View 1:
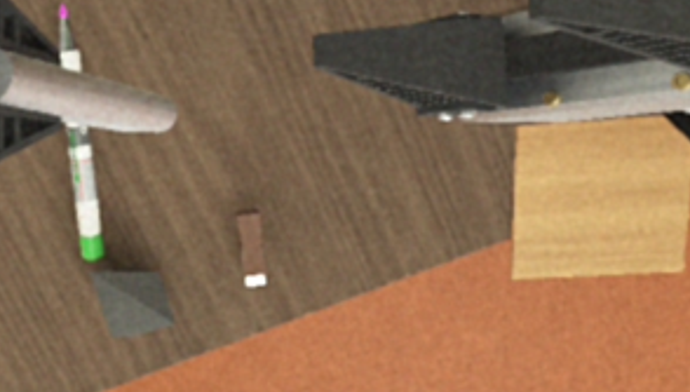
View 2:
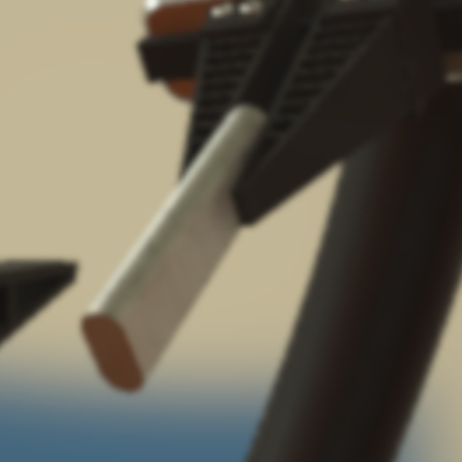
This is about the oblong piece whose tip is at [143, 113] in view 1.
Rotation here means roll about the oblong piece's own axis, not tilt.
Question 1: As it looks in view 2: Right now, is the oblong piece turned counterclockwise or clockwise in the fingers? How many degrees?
Counterclockwise, 2°

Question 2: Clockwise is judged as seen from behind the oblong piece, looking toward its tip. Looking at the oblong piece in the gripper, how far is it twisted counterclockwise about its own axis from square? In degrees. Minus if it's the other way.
-2

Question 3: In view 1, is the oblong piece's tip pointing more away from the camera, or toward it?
Away
